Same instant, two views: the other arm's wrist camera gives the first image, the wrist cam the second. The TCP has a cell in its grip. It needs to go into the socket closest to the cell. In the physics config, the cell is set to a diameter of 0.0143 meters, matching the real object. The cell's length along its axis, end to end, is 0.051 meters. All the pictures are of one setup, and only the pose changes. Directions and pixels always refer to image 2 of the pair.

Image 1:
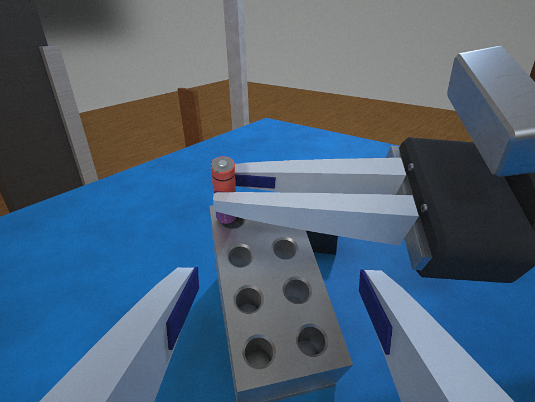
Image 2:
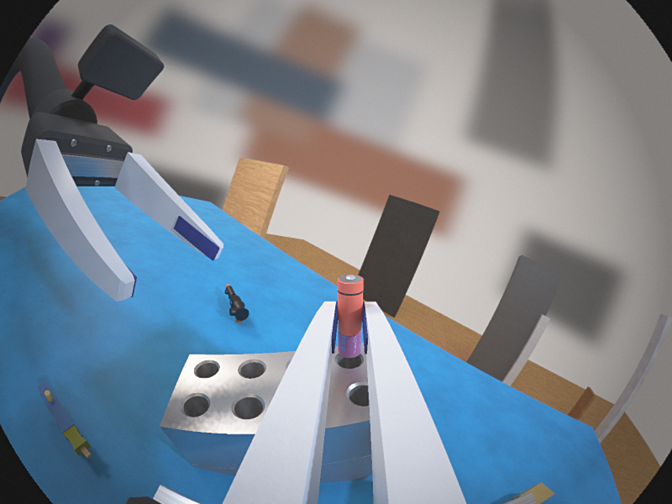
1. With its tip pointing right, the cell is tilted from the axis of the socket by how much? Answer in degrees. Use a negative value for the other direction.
0
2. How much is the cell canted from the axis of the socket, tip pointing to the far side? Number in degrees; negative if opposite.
-1
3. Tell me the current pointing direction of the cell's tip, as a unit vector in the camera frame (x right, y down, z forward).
[0.00, 0.97, 0.26]
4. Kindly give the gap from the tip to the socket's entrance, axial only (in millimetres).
2.9 mm

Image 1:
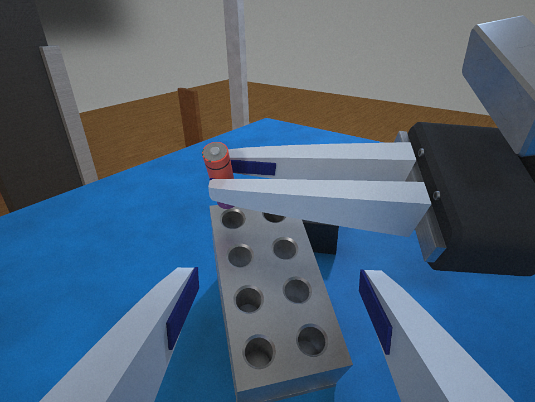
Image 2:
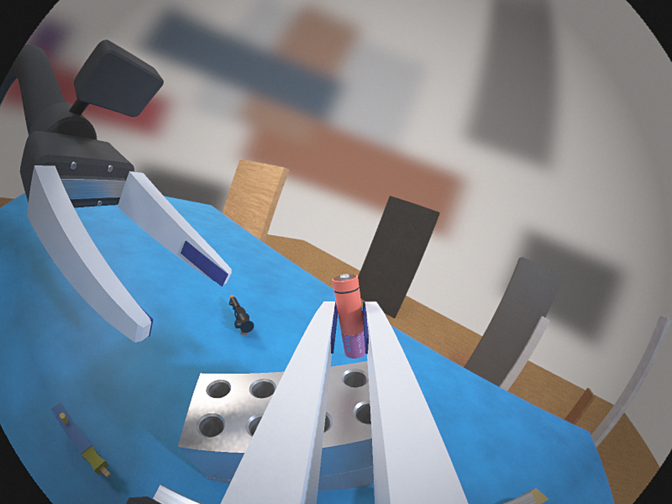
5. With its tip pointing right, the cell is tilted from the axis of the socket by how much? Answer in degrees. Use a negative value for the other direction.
9
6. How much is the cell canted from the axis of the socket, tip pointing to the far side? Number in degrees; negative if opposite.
-5
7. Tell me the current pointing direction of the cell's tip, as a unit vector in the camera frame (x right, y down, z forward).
[0.14, 0.97, 0.17]
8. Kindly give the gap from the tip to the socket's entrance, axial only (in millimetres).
20.0 mm

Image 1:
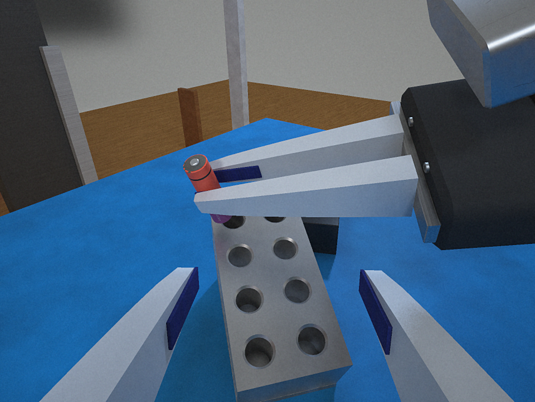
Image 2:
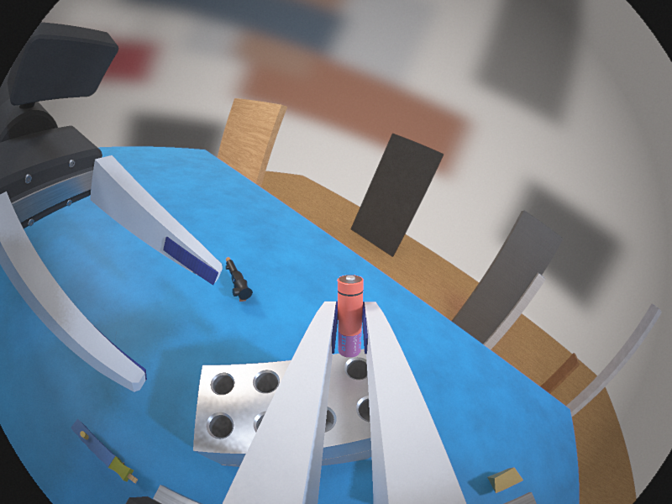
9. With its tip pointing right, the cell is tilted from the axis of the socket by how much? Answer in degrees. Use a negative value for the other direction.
3
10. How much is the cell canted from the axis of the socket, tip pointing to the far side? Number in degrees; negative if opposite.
-16
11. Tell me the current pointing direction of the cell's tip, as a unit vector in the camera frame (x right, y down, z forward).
[0.00, 0.96, 0.27]
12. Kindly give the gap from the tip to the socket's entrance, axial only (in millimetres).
11.8 mm
